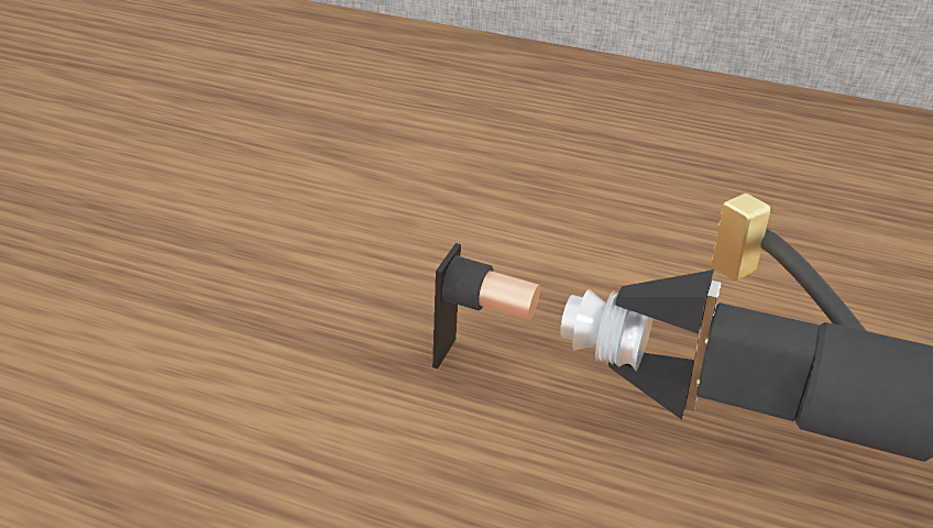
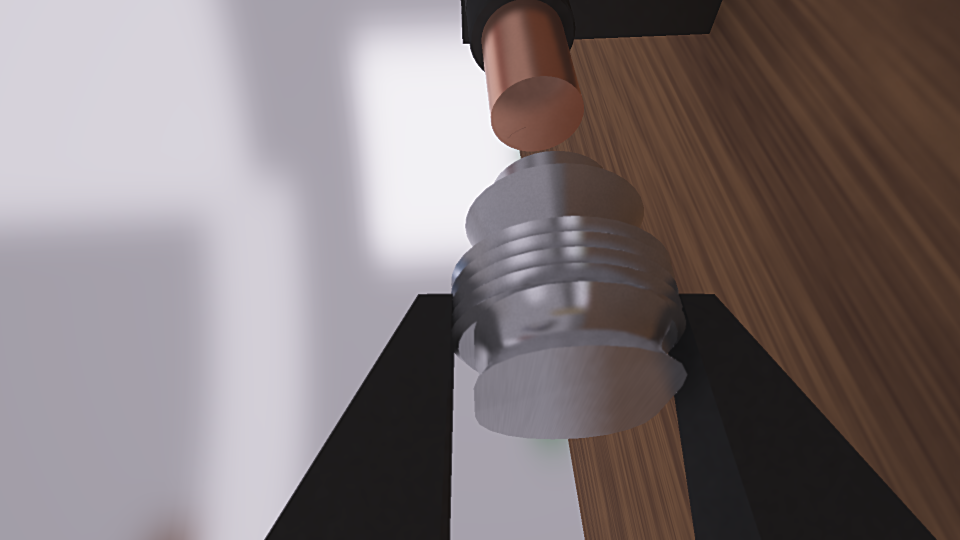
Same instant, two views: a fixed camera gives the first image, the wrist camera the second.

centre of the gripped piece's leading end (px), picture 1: (566, 315)
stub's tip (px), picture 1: (534, 302)
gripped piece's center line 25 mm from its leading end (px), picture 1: (603, 325)
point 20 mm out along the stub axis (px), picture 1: (562, 310)
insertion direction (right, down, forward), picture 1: [-0.93, -0.26, 0.27]
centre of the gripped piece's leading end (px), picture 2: (549, 193)
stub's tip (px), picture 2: (537, 116)
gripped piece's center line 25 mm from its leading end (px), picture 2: (558, 279)
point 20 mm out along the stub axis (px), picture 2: (547, 171)
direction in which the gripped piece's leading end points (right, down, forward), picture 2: [-0.01, -0.84, 0.55]
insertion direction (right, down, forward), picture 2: [-0.07, -0.83, 0.56]
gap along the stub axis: 24.0 mm
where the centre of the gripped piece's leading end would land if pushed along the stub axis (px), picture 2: (537, 127)
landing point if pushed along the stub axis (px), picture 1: (532, 305)
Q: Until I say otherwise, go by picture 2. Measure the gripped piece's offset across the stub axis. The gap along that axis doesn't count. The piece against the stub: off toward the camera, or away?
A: away
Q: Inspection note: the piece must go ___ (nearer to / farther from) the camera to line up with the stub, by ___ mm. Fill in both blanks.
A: Nearer to, 3.6 mm
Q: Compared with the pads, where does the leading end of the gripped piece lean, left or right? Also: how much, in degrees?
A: 1° left
